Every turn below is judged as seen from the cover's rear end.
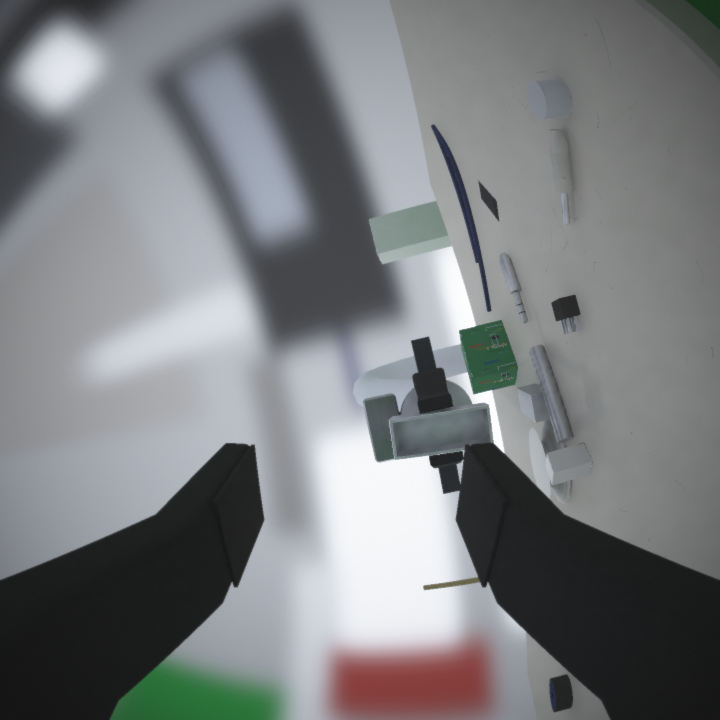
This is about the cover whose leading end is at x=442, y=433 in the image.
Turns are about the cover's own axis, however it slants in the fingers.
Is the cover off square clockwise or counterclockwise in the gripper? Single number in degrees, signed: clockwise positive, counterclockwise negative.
-4

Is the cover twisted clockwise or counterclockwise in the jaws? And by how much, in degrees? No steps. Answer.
Counterclockwise, 4°
